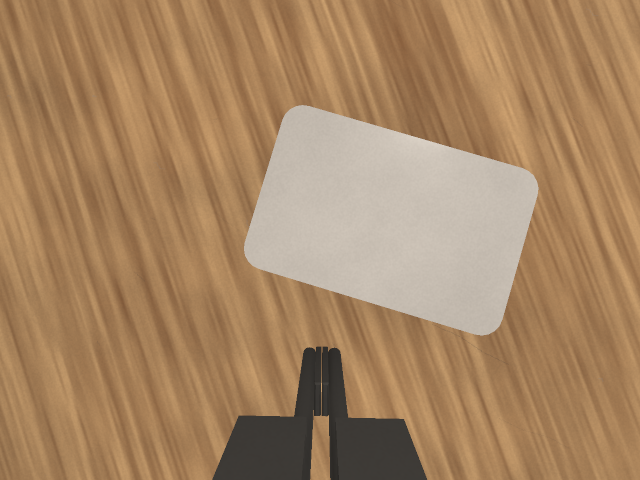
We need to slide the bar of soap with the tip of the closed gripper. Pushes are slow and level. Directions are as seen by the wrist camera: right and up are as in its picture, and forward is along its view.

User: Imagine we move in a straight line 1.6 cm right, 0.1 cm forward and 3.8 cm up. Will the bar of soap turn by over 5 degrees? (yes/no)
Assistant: no
